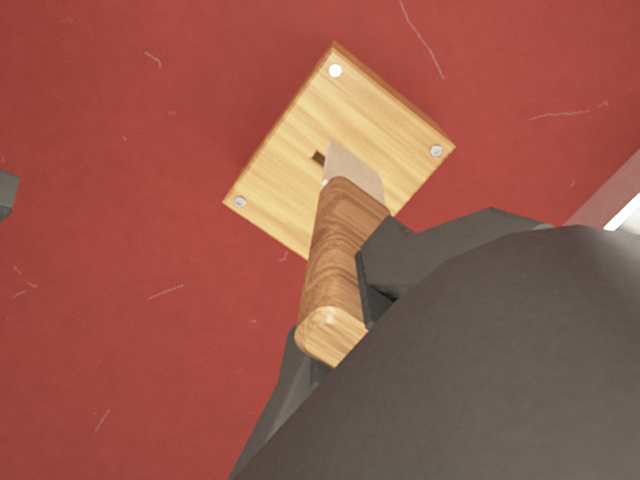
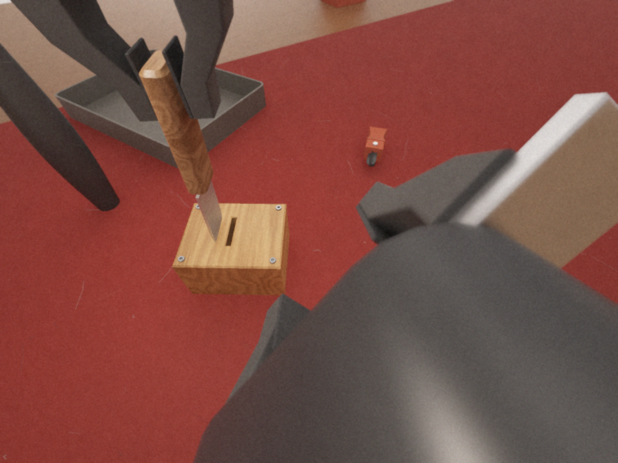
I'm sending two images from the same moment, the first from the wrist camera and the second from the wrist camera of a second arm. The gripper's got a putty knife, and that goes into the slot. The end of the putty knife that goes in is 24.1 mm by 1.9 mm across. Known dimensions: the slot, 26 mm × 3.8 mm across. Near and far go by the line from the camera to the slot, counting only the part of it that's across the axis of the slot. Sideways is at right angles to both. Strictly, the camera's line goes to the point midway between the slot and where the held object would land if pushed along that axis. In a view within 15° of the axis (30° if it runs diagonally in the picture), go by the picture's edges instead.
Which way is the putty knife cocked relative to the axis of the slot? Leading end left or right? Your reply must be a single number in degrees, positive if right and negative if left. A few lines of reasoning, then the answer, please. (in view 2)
Leading end at (218, 229)
50 mm back along its center line: (200, 179)
If it were straight, that would be at (197, 179)
The difference has a component of 3.0 px right
At about 1.75 px/mm, that's 3.0 / 1.75 = 1.7 mm
Its back end leans asin(1.7 / 50) = 2° that way, so its leading end points left
Answer: -2

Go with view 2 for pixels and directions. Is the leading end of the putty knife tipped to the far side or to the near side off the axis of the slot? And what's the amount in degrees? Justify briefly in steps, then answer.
Leading end at (218, 229)
50 mm back along its center line: (200, 179)
If it were straight, that would be at (197, 179)
The difference has a component of 0.9 px to the near side
At about 1.11 px/mm, that's 0.9 / 1.11 = 0.8 mm
Its back end leans asin(0.8 / 50) = 1° that way, so its leading end points to the far side
Answer: far side, 1 deg

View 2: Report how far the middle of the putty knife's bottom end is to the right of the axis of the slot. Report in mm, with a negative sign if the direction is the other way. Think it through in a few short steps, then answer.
Leading end at (218, 229), slot at (231, 230)
Gap along the axis ≈ 0.8 mm
Pushed straight in, it lands at (218, 230)
Its miss has a component of 11.4 px left
Scale that way ≈ 1.41 px/mm
Offset = 11.4 / 1.41 = 8.1 mm
Answer: -8.1

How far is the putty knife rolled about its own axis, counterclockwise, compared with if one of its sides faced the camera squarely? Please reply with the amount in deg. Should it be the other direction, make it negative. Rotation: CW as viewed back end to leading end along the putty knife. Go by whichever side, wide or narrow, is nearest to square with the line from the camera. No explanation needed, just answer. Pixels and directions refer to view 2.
-26

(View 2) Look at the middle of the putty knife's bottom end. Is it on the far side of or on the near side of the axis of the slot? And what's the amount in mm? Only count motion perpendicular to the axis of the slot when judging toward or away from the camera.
far side, 4.2 mm

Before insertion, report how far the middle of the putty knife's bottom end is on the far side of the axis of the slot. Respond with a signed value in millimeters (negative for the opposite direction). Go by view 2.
4.2
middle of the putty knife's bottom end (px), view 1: (355, 157)
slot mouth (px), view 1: (340, 174)
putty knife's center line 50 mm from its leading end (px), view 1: (355, 209)
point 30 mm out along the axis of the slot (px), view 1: (340, 202)
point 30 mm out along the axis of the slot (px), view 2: (221, 203)
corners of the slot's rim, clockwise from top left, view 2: (231, 217), (236, 217), (230, 245), (225, 245)
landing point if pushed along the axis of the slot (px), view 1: (355, 156)

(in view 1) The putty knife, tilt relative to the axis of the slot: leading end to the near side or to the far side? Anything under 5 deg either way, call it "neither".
neither

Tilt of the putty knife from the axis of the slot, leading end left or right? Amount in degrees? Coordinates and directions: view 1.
right, 1 deg
